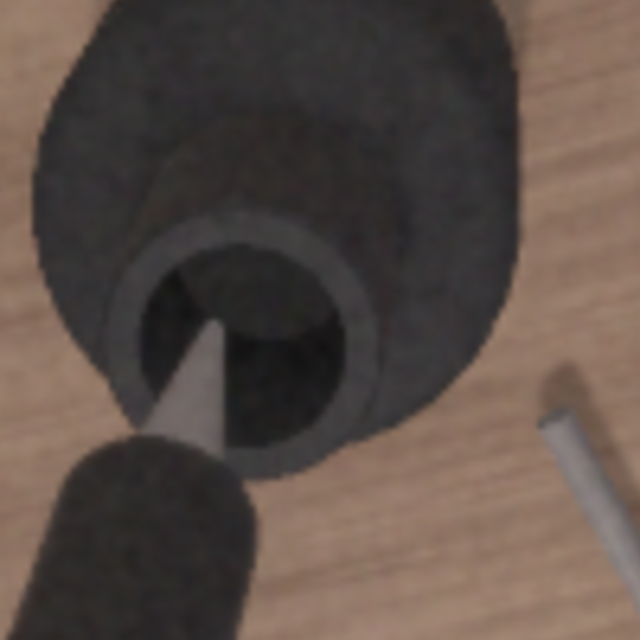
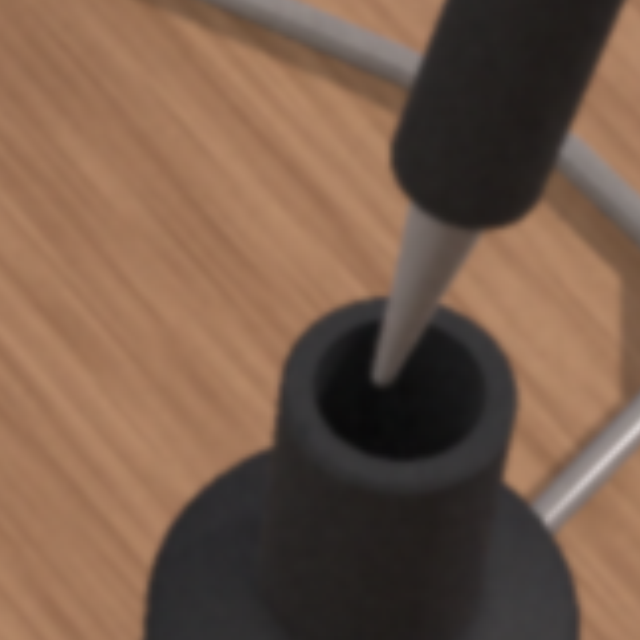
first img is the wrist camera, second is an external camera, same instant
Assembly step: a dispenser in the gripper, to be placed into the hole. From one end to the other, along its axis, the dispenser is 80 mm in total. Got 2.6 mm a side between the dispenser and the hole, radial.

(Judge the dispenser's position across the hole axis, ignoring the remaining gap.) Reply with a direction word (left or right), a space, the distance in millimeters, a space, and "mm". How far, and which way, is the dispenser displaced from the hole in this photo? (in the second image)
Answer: left 1.1 mm
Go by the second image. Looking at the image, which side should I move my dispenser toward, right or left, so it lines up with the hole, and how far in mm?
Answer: Right, 1.1 mm
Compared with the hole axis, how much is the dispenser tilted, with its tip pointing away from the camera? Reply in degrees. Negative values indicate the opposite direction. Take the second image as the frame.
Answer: -2
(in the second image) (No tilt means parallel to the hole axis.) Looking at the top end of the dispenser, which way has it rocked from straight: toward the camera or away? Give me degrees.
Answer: Away from the camera, 2°
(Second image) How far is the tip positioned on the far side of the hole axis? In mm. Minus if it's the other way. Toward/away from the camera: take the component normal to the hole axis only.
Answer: -1.8
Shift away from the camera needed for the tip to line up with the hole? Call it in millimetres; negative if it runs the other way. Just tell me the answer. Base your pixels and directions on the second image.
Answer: 1.8
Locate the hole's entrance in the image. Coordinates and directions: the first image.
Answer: [242, 348]
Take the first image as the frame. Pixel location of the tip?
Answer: [214, 331]
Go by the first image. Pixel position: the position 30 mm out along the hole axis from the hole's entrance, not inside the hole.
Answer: [183, 572]
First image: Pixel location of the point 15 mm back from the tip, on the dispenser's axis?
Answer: [171, 478]
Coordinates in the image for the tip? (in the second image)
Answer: [382, 377]
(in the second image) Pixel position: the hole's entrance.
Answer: [399, 389]
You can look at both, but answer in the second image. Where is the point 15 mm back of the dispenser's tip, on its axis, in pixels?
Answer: [446, 217]
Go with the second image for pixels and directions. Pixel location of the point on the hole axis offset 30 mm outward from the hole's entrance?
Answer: [453, 58]
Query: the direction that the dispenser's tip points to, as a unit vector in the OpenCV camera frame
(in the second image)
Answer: [-0.16, 0.40, 0.90]
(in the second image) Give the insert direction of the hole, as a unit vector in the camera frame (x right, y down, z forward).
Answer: [-0.01, 0.40, 0.92]
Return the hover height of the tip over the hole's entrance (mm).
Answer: 3.4
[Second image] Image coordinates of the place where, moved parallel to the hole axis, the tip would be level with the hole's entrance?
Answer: [376, 411]
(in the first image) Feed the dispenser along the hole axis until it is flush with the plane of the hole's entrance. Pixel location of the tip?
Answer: [220, 310]
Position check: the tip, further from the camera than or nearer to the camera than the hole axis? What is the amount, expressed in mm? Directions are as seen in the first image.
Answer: 1.5 mm nearer
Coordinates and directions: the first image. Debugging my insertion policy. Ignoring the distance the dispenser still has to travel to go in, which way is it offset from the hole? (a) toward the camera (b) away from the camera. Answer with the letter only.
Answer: a
